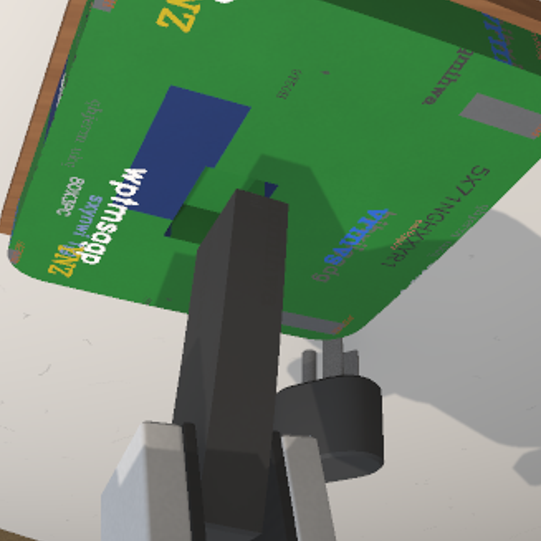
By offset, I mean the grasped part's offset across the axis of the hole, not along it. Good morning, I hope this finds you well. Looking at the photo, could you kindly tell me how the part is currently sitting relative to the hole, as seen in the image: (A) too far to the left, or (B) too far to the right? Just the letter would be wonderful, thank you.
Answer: B

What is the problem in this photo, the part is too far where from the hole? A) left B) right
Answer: B

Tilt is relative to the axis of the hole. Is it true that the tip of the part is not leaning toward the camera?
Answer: Yes

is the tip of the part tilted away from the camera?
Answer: yes

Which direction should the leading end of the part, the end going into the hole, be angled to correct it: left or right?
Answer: left

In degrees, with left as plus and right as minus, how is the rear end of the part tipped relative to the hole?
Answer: +4°

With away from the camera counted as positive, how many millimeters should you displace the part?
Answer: 18 mm

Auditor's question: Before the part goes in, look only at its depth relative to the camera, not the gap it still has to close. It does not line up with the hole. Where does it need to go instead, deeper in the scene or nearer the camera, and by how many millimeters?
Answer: Deeper in the scene, 18 mm

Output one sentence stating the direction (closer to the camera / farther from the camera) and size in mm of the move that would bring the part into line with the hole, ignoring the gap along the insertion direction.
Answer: Move it 18 mm farther from the camera.
